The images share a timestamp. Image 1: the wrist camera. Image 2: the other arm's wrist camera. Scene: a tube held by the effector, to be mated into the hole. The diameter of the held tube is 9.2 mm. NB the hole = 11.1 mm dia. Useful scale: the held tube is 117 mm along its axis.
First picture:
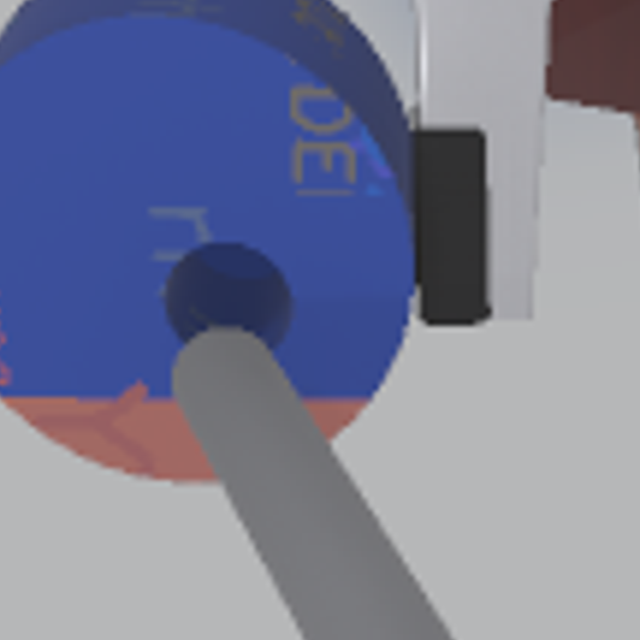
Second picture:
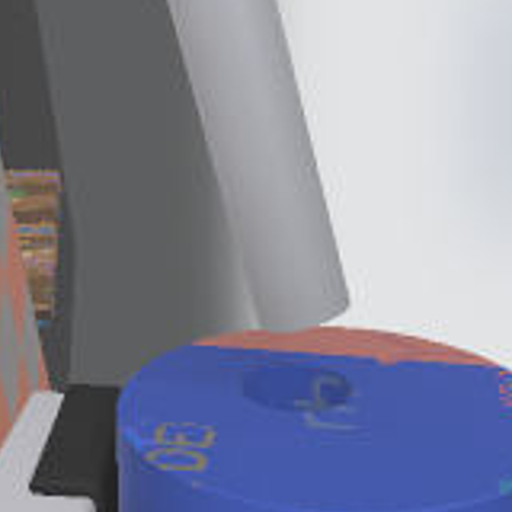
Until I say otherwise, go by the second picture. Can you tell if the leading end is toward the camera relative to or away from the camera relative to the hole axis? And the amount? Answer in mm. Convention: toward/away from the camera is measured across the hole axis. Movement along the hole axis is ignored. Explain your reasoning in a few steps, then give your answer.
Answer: The second picture: leading end at [304, 312], hole at [296, 387]
The first picture: leading end at [224, 379], hole at [228, 304]
Let g be the gap along the axis, d the offset away from the second picture's camera, and s the offset to the right in the second picture
s ≈ 0.5 mm
In the second picture it looks 7.2 mm out along the axis: 0.92 g + 0.4 d = 7.2
In the first picture it looks 6.2 mm out along the axis: 0.38 g + 0.89 d + 0.27 s = 6.2
Solving: g = 6.0 mm, d = 4.3 mm
So: 4.3 mm away
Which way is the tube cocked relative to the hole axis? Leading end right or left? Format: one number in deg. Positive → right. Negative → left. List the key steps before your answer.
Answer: Leading end at [304, 312]
20 mm back along its center line: [250, 108]
If it were straight, that would be at [314, 102]
The difference has a component of 63.7 px left
At about 11.15 px/mm, that's 63.7 / 11.15 = 5.7 mm
Its tail end leans asin(5.7 / 20) = 17° that way, so its leading end points right
So: 17
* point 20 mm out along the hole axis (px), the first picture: [211, 398]
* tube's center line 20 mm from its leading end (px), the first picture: [279, 472]
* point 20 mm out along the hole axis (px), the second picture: [305, 181]
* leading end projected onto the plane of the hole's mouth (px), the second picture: [301, 369]
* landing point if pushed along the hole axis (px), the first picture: [229, 351]
